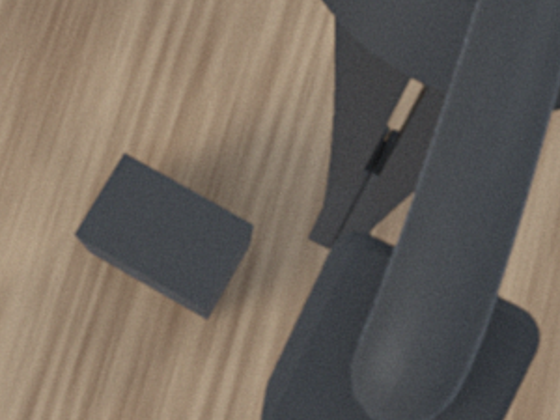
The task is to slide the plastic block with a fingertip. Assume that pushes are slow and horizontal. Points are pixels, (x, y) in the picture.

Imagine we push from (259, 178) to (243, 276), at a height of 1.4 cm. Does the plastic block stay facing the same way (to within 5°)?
No.
